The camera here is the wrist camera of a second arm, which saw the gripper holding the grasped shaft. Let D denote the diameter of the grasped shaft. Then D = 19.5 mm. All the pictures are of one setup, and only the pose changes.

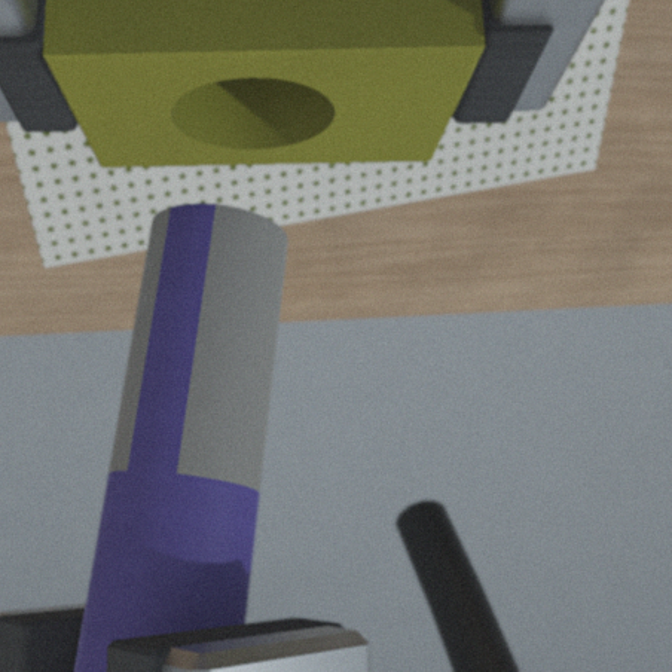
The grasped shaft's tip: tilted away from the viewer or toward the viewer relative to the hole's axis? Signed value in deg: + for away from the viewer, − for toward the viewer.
+6
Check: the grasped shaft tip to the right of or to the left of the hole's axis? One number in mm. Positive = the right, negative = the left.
-5.0
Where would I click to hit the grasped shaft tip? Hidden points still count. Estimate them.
(219, 234)
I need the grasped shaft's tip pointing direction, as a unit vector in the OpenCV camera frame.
[0.11, -0.93, 0.34]

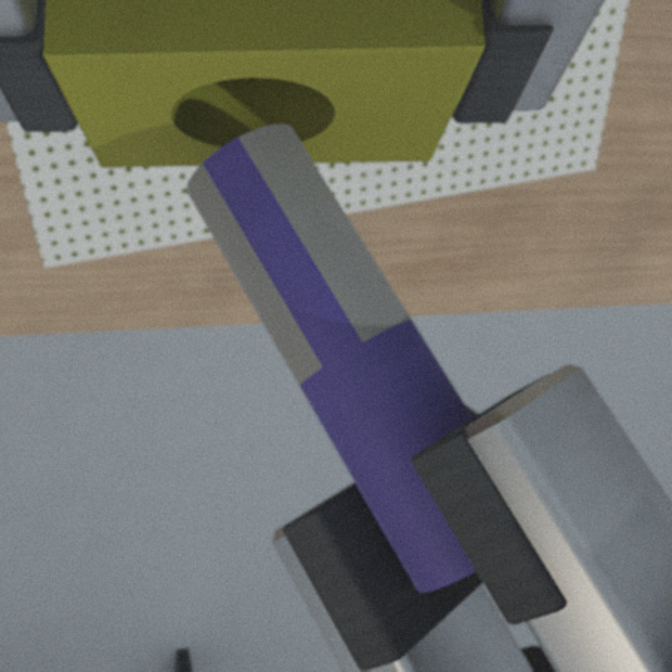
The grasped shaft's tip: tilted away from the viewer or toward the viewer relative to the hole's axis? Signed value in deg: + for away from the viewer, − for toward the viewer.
+1
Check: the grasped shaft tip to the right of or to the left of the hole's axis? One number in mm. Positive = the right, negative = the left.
-2.0
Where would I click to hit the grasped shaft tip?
(240, 162)
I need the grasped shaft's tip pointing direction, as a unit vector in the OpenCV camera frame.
[-0.49, -0.84, 0.22]

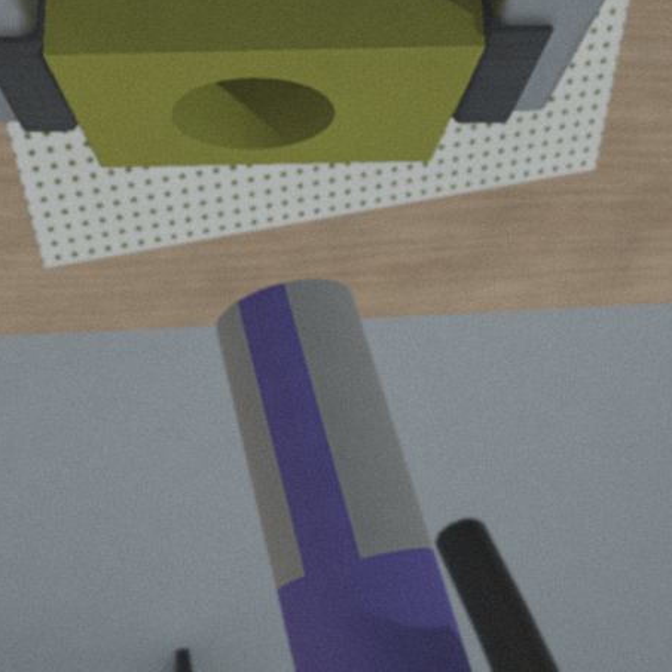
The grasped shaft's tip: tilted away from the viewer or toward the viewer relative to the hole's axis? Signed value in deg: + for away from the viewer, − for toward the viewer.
+13
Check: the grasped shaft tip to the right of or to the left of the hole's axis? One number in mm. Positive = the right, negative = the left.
+4.1
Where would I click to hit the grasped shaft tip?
(284, 314)
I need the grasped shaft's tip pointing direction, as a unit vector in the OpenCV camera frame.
[-0.23, -0.87, 0.44]

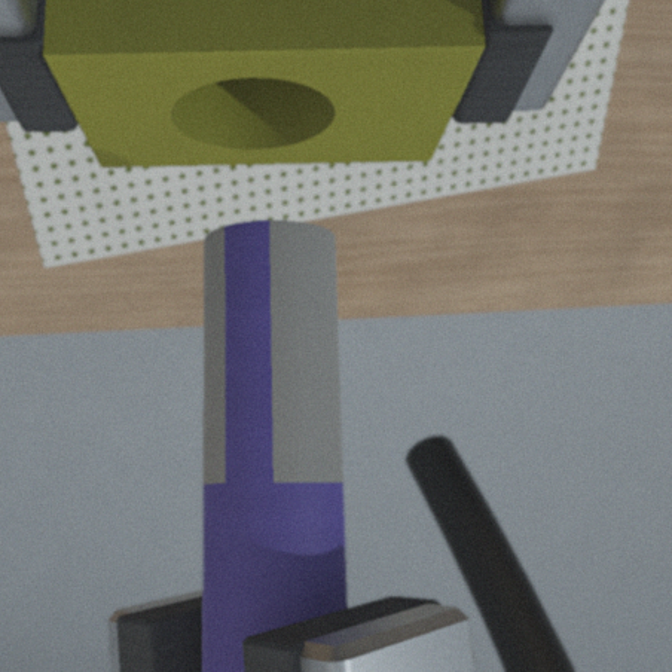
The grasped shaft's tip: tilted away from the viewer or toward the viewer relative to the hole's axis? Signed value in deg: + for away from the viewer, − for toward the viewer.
0
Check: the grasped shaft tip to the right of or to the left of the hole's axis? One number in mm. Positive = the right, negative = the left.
+2.2
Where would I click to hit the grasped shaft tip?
(269, 240)
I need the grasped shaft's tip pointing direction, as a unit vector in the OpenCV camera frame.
[-0.01, -0.97, 0.24]

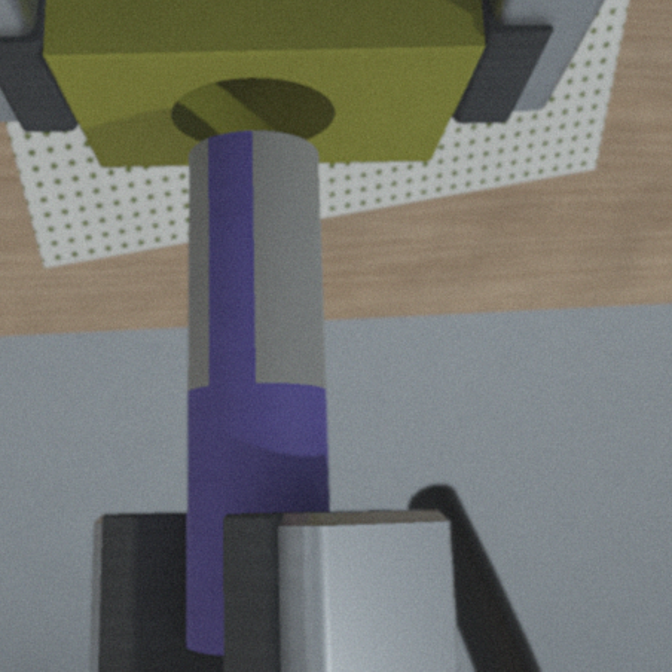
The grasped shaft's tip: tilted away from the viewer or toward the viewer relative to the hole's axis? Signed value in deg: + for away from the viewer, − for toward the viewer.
0
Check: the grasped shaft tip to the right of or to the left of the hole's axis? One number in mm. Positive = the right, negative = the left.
0.0
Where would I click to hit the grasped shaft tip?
(253, 157)
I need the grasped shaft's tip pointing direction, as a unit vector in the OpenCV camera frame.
[-0.01, -0.97, 0.24]

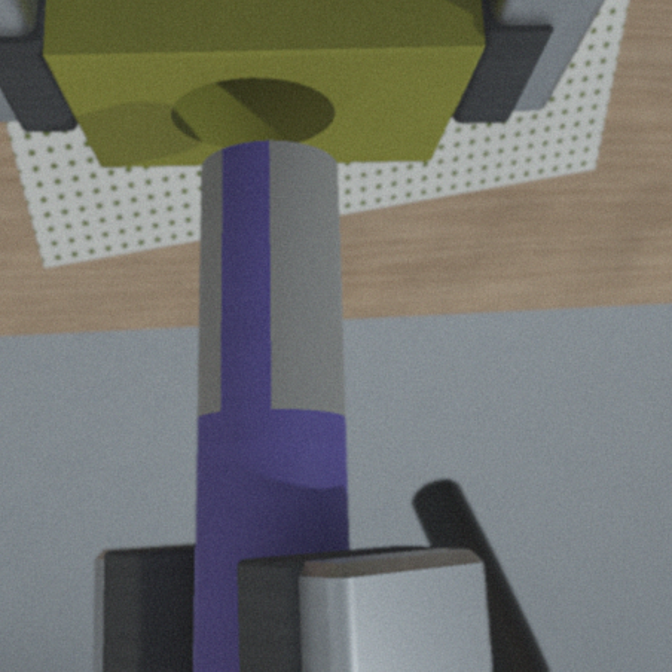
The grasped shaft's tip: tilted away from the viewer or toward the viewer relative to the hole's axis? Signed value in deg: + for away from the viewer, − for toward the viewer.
+2
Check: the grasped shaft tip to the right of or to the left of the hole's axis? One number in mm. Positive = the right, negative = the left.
+2.3
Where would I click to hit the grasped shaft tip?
(269, 170)
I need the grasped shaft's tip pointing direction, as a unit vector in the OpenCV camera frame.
[0.00, -0.96, 0.27]
